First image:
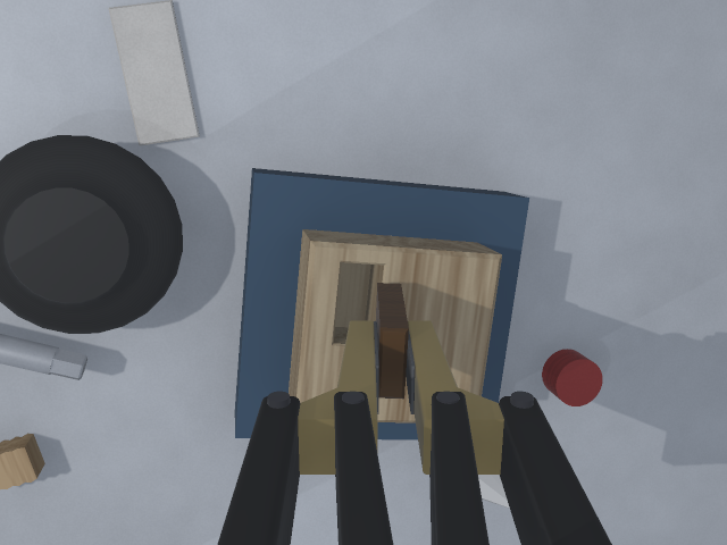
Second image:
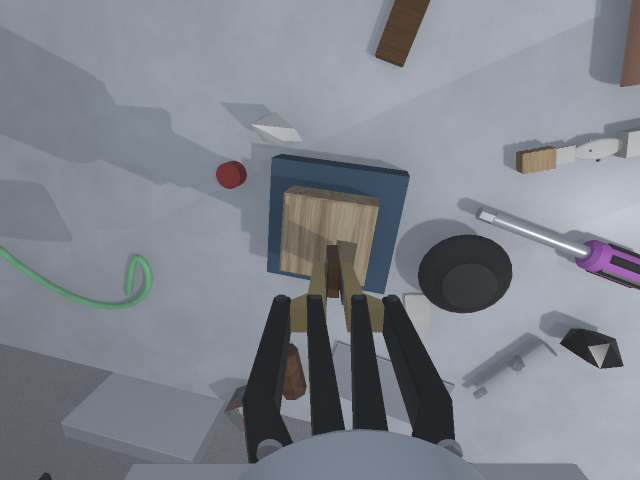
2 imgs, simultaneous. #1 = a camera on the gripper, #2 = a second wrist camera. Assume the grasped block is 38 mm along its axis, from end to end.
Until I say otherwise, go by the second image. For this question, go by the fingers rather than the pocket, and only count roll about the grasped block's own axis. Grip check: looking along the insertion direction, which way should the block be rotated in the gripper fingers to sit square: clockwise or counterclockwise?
Counterclockwise
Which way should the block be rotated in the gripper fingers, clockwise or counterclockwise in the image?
Counterclockwise
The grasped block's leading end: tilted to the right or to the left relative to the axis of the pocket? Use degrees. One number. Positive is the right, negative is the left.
-9
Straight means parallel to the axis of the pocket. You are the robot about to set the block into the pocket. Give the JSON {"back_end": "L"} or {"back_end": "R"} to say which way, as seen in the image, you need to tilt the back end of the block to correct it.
{"back_end": "L"}
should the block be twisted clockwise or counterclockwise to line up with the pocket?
clockwise
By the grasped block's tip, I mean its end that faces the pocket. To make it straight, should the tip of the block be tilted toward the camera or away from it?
The tip should be tilted 8° toward the camera.
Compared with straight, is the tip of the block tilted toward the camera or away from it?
The tip is tilted 8° away from the camera.
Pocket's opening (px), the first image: (359, 305)
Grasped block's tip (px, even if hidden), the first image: (387, 312)
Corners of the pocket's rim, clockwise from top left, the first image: (341, 262), (384, 265), (375, 345), (333, 344)
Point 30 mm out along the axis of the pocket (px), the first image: (379, 333)
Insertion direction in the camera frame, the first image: [-0.19, -0.21, 0.96]
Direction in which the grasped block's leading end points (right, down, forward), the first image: [0.00, -0.30, 0.95]
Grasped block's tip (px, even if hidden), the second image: (331, 258)
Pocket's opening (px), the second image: (343, 259)
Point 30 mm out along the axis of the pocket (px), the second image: (337, 280)
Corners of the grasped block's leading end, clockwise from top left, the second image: (327, 245), (335, 246), (334, 271), (326, 270)
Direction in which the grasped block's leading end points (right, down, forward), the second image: [0.00, -0.30, 0.95]
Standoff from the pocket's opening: 4.0 mm
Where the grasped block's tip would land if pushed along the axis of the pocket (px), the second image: (331, 256)
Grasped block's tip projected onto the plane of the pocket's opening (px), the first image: (384, 309)
